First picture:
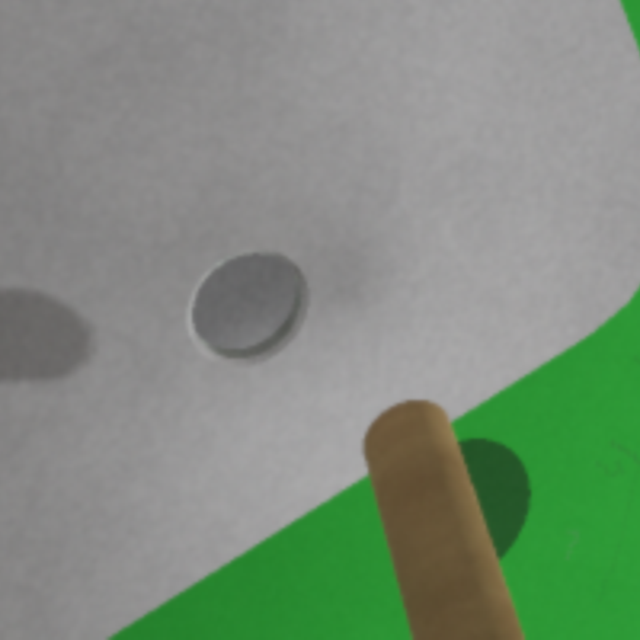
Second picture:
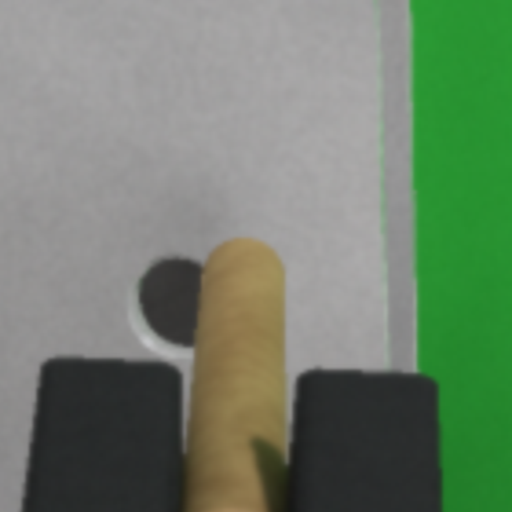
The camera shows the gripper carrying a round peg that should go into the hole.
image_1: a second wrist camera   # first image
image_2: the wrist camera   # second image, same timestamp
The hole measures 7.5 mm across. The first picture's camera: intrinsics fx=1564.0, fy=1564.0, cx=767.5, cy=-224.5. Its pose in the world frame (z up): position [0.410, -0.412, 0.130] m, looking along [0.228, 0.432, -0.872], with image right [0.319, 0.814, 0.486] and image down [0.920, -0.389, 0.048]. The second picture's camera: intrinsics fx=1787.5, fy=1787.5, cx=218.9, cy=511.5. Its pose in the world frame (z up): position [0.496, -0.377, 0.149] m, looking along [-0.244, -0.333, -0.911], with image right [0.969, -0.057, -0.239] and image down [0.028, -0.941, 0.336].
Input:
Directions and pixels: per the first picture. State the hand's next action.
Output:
Tilt the round peg's back end 5 degrees right and 14 degrees toward the top of the picture, pivoting on its tip. Move the round peg 7.8 mm left and 5.8 mm toward the top of the picture. Then guide it straight in.
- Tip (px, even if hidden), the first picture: (405, 431)
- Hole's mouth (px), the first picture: (248, 308)
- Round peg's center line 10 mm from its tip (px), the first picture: (437, 538)
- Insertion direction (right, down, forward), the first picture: [-0.49, -0.05, 0.87]
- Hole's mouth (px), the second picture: (177, 307)
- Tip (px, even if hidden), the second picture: (243, 273)
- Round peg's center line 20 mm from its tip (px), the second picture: (238, 396)
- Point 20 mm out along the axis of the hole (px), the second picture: (100, 375)
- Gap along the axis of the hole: 11.6 mm
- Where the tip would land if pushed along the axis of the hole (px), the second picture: (278, 241)
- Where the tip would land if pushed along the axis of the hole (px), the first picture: (360, 365)
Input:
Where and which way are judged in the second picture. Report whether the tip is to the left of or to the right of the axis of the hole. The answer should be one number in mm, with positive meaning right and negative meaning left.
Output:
8.0
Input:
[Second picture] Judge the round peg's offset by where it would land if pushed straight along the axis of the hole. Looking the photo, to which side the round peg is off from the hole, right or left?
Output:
Right
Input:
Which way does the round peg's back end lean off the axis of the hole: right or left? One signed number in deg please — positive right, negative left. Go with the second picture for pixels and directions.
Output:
12
